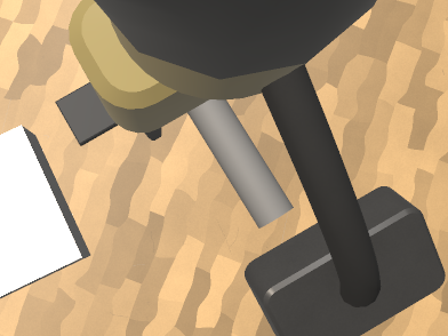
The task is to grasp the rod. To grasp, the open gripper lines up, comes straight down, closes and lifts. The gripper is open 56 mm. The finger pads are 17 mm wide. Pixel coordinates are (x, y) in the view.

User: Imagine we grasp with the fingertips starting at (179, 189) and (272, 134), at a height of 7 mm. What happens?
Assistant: It's held firmly, and lifts cleanly.
